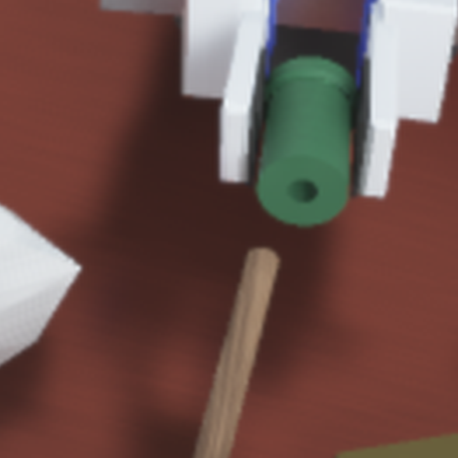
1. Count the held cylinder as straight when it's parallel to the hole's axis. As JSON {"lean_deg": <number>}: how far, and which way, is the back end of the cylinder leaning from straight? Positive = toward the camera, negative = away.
{"lean_deg": -18}
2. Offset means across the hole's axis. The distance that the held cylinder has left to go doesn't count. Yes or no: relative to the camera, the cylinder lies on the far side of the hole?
No
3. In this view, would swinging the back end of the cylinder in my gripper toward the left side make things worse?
Yes
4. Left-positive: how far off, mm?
5 mm
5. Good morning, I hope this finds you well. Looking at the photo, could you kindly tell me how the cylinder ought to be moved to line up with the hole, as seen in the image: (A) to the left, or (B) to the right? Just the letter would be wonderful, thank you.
B
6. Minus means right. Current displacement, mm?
5 mm
